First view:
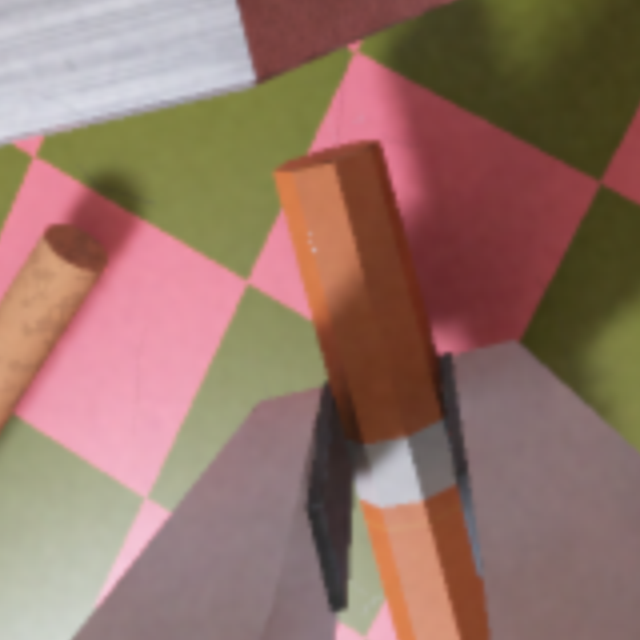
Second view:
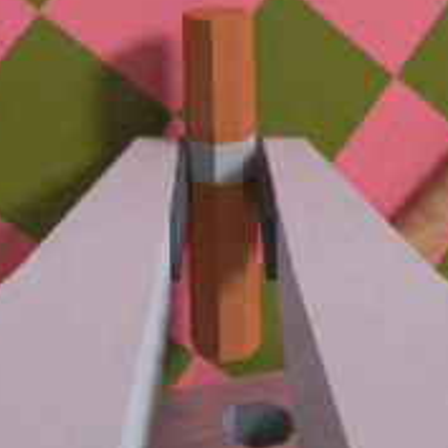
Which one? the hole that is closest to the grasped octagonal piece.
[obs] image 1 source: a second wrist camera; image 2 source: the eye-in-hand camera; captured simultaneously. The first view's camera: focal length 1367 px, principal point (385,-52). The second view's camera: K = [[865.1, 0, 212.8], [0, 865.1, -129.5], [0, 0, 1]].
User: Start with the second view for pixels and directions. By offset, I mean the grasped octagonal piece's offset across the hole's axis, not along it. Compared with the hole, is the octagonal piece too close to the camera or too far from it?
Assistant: Too far
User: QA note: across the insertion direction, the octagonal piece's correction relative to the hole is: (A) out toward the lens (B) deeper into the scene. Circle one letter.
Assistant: A
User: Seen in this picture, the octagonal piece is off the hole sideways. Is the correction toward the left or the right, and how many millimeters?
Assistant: Toward the right, 5.2 mm
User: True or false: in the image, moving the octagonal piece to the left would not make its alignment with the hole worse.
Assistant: False
